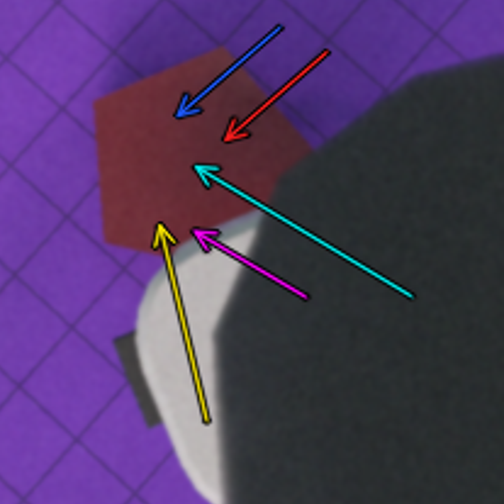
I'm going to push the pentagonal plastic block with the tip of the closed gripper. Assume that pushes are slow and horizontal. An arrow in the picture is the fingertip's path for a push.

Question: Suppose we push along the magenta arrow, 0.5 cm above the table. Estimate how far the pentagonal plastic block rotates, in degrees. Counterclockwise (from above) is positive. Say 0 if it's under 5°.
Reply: -25
